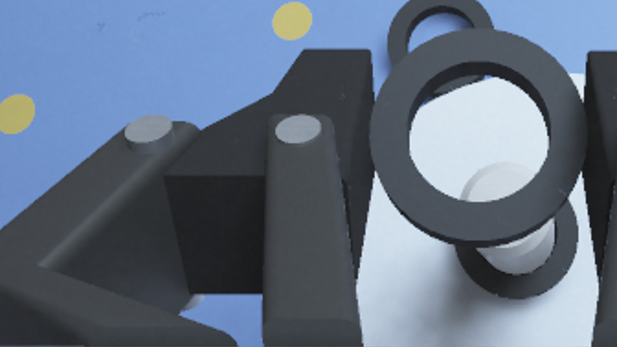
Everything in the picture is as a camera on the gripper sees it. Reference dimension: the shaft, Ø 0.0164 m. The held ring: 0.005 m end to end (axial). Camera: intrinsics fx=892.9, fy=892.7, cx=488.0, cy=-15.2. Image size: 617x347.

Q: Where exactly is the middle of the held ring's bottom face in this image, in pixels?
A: x=478, y=140
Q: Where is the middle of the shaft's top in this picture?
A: x=504, y=207
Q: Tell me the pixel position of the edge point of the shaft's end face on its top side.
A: x=504, y=169
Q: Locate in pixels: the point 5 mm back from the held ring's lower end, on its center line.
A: x=478, y=129
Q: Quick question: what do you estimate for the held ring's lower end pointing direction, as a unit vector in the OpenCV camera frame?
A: [-0.01, 0.43, 0.90]
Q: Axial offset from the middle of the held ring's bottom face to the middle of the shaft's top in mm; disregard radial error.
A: Unclear from nearly end-on: roughly 39 to 56 mm. A look from the side would help.
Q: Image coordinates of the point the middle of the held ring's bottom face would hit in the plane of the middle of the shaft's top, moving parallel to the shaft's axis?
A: x=501, y=194
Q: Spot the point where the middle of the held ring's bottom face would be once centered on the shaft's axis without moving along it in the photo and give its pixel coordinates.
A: x=482, y=159
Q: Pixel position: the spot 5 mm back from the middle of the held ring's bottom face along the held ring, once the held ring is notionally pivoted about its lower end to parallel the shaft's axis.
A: x=475, y=132
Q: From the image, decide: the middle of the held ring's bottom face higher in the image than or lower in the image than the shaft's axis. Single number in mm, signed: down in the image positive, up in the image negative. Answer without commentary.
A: -2.3
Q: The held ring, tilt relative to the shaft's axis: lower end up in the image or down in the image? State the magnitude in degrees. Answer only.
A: Down, 4 deg
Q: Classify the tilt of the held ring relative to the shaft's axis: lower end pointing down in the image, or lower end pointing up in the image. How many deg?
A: Down, 4 deg
